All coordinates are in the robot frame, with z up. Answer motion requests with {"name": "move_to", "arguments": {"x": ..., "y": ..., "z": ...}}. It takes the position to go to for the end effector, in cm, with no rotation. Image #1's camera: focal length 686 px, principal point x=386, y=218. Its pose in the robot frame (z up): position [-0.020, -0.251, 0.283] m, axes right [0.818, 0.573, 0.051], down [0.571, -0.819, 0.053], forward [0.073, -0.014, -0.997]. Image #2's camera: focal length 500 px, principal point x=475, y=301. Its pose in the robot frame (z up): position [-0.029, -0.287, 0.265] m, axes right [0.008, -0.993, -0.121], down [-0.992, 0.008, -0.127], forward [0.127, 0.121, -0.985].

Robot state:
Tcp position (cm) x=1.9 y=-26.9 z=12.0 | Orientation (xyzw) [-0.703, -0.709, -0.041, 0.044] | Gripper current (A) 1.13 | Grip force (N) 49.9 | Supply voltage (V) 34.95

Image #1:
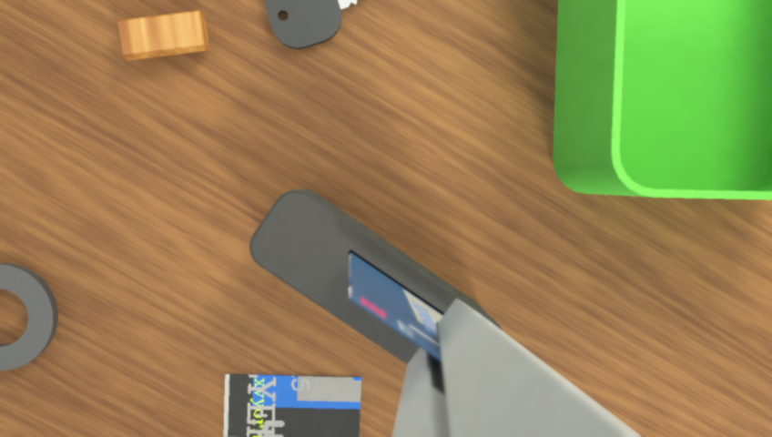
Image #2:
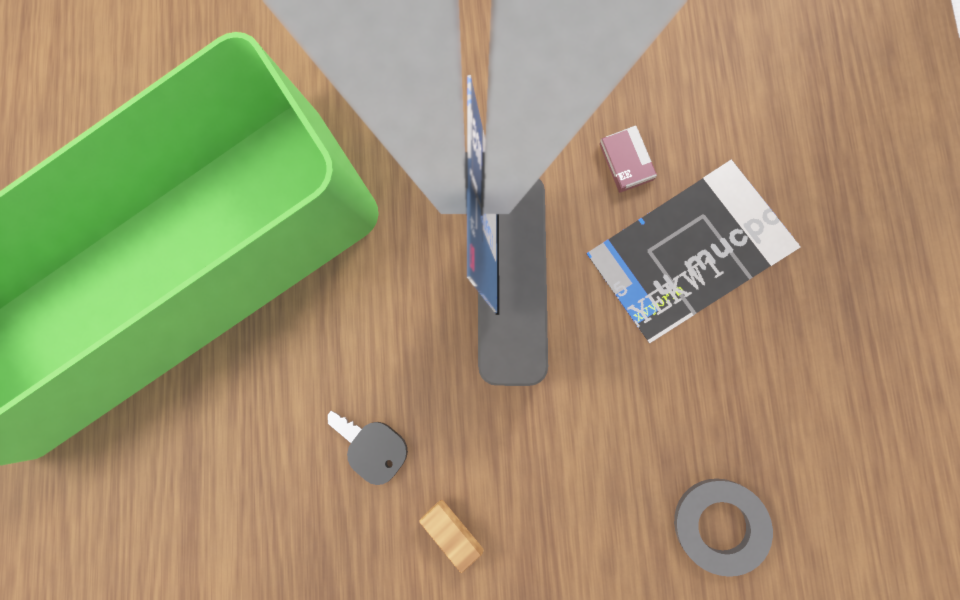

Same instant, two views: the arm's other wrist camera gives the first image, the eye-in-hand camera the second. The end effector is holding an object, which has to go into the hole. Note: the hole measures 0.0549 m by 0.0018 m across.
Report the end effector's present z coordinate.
12.0 cm
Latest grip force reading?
49.9 N
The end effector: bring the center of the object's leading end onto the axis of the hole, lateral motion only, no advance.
{"name": "move_to", "arguments": {"x": 1.9, "y": -26.9, "z": 12.0}}
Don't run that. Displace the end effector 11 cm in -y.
{"name": "move_to", "arguments": {"x": 1.9, "y": -37.9, "z": 12.0}}
